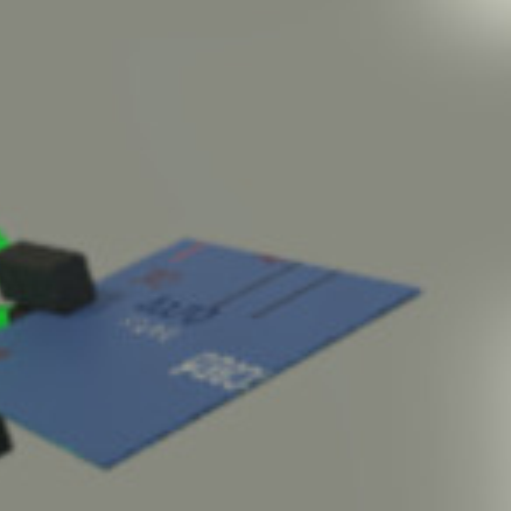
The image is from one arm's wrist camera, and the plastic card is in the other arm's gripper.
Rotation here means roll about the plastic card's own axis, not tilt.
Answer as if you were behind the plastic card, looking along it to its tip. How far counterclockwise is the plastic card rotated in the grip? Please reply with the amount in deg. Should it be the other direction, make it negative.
-2
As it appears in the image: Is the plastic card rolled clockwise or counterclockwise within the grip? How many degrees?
Counterclockwise, 2 degrees
